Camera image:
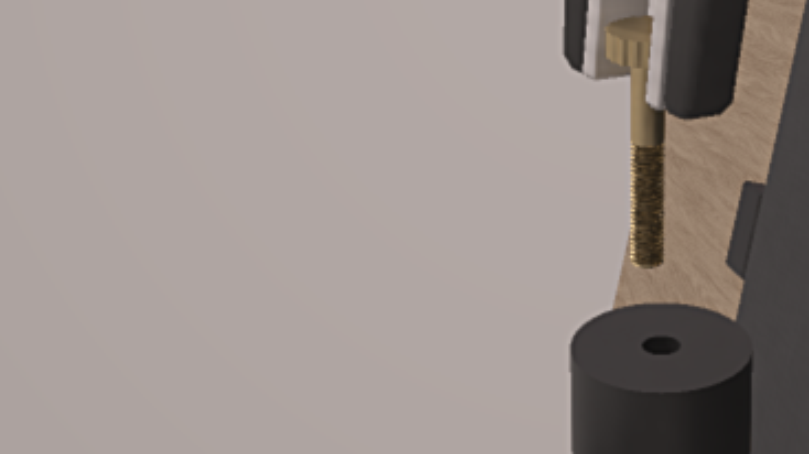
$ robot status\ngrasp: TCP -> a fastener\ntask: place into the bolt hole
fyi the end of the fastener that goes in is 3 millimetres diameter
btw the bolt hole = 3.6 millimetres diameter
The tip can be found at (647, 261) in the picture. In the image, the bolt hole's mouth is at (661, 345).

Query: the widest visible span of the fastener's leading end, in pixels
35

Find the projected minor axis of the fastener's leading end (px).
15

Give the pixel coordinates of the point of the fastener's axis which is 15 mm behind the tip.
(648, 96)

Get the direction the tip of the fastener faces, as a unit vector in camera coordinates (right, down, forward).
[-0.01, 0.97, 0.24]

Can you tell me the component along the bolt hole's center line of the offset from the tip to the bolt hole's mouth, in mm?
11.1

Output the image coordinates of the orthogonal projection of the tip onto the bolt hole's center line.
(661, 232)

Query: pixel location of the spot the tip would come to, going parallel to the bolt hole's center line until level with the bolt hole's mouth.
(647, 378)

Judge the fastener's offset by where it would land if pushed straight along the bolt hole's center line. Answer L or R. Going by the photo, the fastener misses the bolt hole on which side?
L

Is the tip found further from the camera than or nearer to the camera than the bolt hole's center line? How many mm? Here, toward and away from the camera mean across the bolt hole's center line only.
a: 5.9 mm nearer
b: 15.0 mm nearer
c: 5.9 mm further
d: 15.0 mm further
a

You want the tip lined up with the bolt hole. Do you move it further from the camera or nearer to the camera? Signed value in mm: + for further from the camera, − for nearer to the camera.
5.9
